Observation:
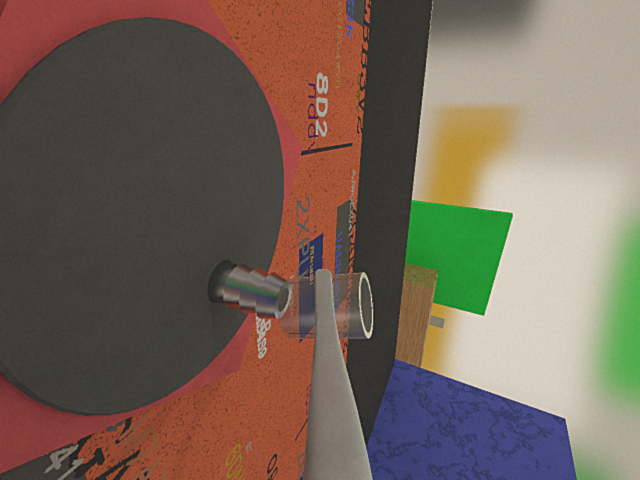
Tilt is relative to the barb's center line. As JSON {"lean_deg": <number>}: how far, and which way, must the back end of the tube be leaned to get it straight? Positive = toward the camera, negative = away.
{"lean_deg": -7}
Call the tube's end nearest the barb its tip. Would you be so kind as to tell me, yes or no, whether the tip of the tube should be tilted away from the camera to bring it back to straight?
No
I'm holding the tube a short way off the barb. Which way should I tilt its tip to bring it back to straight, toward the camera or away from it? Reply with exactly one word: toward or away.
toward
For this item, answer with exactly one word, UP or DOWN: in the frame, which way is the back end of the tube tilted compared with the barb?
UP
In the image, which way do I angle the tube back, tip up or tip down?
Tip up
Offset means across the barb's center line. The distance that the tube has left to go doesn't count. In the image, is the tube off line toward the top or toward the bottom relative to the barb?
Toward the bottom
